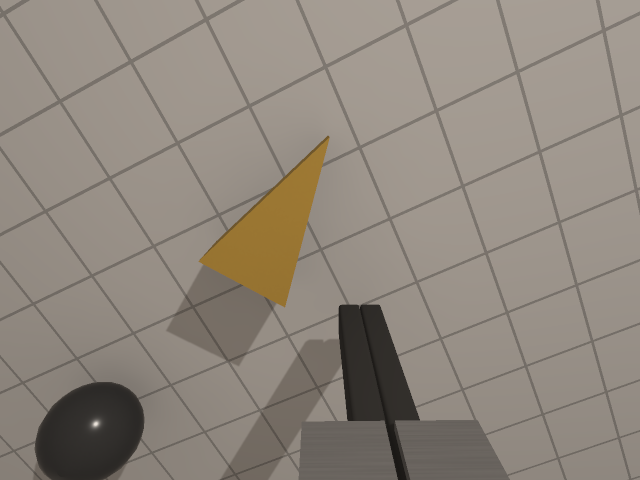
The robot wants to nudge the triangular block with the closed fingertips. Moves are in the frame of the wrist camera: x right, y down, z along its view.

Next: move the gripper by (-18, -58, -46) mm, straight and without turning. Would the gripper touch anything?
No
